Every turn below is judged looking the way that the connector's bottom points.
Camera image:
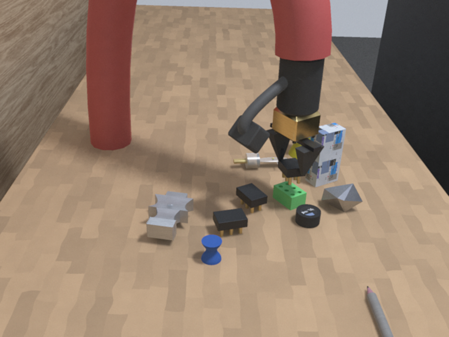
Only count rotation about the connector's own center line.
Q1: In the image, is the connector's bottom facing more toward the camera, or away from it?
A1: away
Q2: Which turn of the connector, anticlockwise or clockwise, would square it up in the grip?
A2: anticlockwise
